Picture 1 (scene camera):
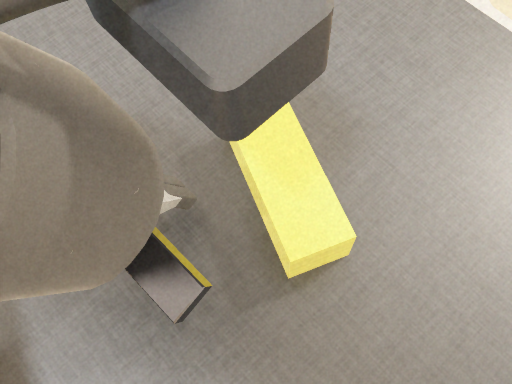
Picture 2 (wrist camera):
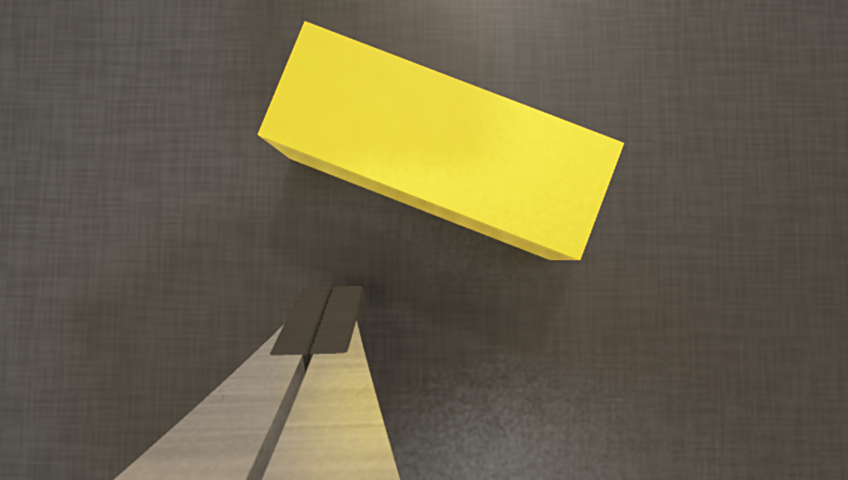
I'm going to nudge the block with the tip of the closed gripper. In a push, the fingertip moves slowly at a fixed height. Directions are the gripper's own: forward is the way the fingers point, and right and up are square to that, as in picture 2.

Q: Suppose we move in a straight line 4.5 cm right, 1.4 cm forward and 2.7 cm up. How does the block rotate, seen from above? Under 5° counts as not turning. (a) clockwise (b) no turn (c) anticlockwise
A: c
